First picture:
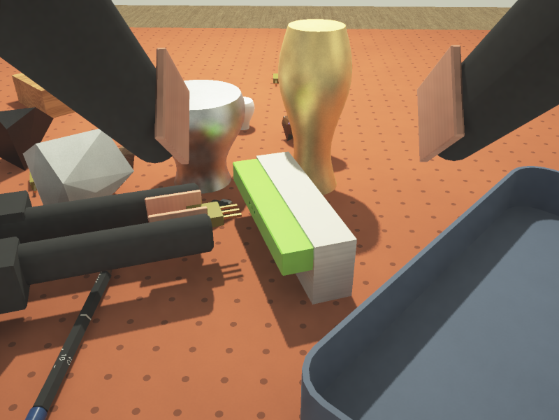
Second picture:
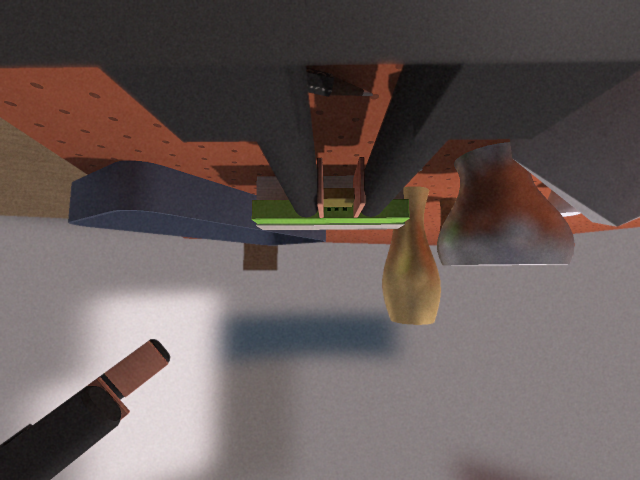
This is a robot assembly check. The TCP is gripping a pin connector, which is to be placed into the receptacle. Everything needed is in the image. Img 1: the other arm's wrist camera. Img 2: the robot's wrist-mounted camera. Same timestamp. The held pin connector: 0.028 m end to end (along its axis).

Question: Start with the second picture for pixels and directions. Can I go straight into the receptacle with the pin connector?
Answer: Yes. It's lined up and straight, so push it straight in.
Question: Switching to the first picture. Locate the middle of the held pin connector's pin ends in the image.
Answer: (239,210)
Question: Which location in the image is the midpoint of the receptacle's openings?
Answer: (252,207)
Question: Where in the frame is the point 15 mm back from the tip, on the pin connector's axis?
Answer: (212,214)
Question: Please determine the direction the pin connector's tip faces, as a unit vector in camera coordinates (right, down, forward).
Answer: [0.95, -0.16, 0.26]
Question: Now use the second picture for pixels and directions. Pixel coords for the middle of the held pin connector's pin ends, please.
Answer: (336,206)
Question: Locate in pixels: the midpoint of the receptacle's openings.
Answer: (336,208)
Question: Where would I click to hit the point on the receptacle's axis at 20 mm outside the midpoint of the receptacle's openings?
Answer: (338,201)
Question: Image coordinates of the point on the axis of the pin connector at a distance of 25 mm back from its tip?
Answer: (338,195)
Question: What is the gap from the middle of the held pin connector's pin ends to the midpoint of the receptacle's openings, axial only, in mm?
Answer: 7.5 mm
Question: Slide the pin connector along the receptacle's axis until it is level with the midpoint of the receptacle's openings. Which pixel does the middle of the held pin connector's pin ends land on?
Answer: (336,208)
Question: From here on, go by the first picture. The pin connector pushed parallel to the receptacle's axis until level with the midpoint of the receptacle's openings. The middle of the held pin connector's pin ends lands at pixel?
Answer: (252,208)
